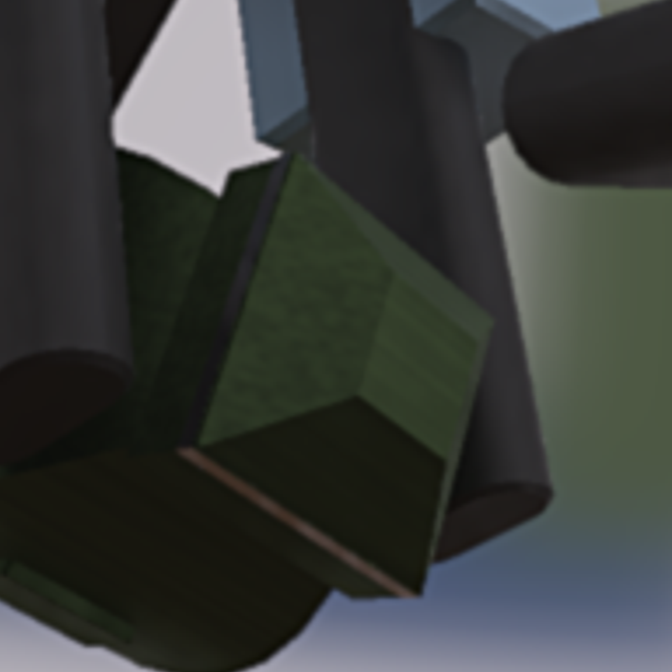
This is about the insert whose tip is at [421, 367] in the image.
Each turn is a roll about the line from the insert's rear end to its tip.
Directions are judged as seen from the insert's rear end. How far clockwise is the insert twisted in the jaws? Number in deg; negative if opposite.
-15

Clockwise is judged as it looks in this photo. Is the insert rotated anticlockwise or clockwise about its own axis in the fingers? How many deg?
Clockwise, 15 degrees

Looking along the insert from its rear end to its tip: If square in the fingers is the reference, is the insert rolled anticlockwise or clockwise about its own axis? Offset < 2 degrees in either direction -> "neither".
Anticlockwise

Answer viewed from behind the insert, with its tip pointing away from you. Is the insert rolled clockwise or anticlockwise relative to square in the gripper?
Anticlockwise
